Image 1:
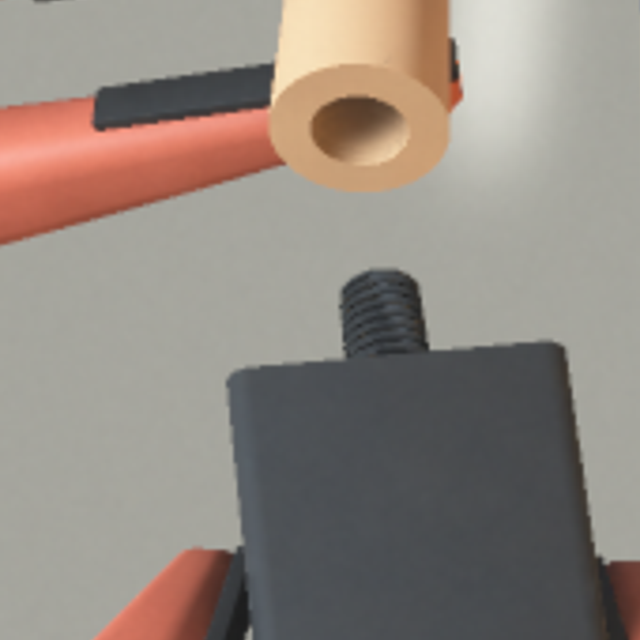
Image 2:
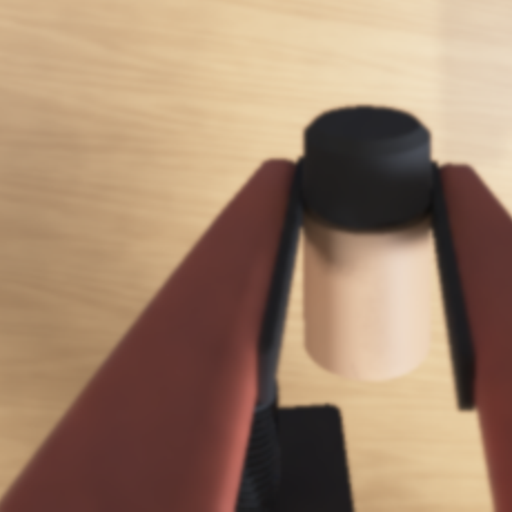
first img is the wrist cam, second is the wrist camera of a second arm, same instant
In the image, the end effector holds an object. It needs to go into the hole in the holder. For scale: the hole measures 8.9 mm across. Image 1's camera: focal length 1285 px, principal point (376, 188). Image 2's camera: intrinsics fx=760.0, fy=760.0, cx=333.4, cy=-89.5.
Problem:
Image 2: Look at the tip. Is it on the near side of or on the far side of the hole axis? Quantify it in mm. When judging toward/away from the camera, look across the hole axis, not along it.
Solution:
far side, 0.8 mm
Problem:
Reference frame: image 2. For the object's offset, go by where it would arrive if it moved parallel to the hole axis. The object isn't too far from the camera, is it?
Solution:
Yes, it is.
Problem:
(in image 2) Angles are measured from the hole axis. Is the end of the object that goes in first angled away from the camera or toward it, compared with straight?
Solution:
toward
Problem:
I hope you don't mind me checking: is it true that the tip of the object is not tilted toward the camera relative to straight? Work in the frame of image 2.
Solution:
No
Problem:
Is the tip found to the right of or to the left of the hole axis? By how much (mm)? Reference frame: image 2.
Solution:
left, 15.4 mm
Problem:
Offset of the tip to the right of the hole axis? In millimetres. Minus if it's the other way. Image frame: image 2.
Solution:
-15.4
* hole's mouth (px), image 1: (359, 131)
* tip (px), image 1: (379, 292)
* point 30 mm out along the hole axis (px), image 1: (340, 415)
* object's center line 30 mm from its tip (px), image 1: (415, 586)
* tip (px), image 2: (249, 385)
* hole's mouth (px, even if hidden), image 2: (366, 338)
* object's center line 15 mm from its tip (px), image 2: (250, 481)
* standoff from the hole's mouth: 6.5 mm
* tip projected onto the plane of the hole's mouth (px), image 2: (248, 337)
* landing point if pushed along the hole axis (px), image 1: (381, 240)
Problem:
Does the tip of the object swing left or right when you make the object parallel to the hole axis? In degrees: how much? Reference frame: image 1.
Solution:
right, 8 degrees
